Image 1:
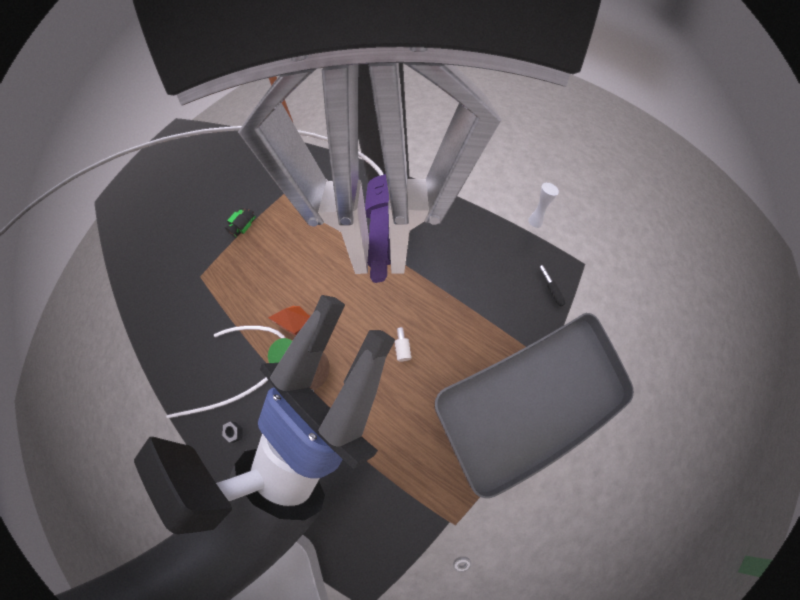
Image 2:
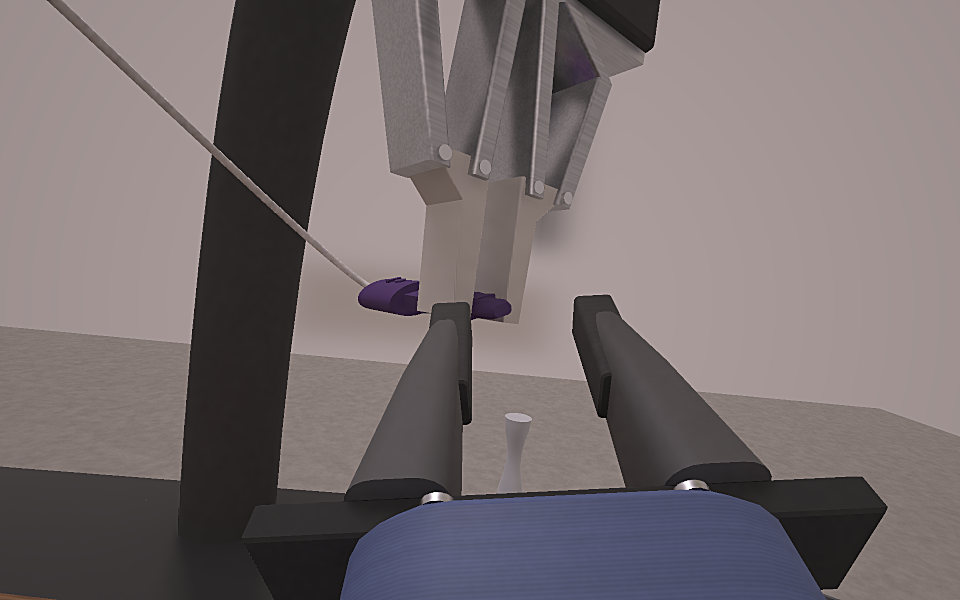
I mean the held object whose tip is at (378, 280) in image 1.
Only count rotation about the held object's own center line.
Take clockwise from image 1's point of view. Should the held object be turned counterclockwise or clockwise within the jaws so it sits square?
Clockwise

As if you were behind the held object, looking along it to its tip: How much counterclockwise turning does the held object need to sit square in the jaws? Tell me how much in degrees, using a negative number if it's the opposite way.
20

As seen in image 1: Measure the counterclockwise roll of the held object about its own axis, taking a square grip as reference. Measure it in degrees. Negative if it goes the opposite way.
20
